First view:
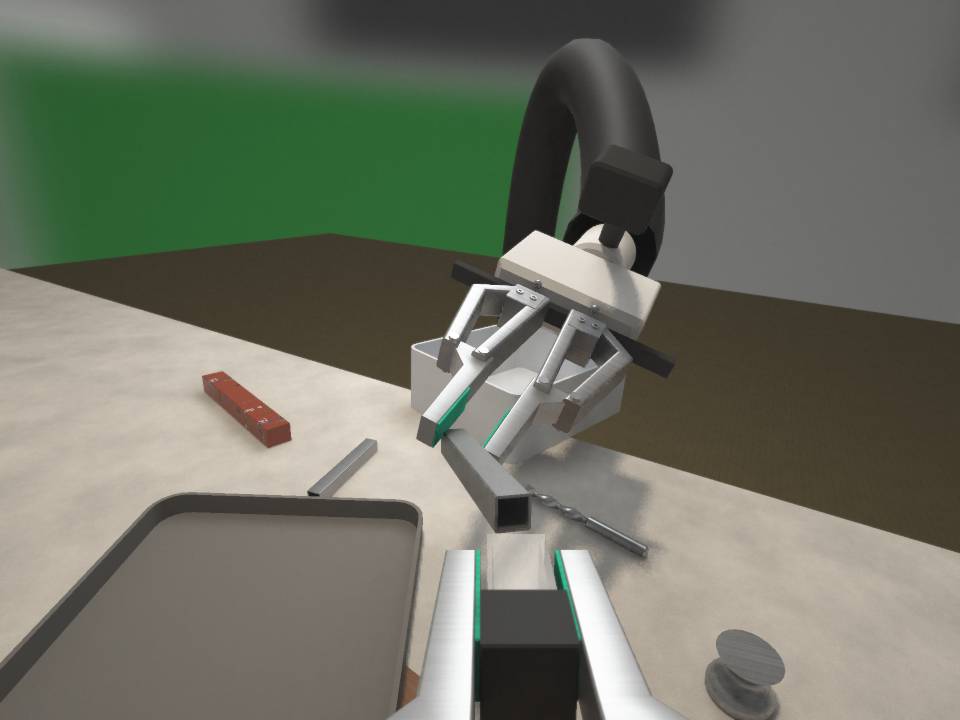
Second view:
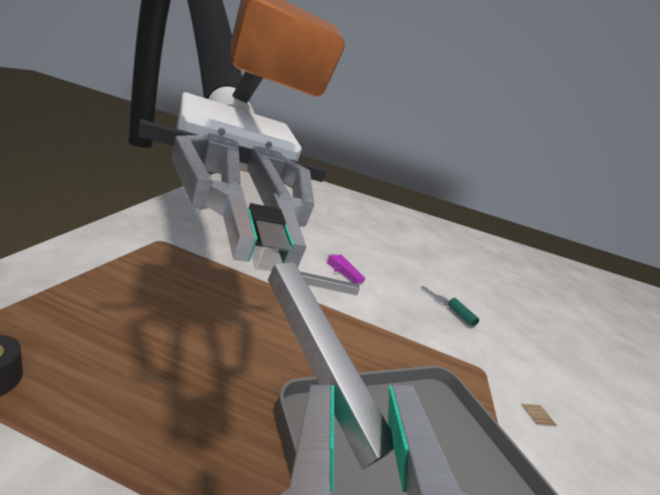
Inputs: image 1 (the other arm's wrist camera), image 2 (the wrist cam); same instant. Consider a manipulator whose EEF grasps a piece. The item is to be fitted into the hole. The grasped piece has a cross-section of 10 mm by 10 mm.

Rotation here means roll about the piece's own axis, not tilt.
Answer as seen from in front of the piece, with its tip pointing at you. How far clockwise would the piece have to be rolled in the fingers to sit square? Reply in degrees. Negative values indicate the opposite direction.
27

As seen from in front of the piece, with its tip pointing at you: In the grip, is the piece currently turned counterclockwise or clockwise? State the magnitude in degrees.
27° counterclockwise
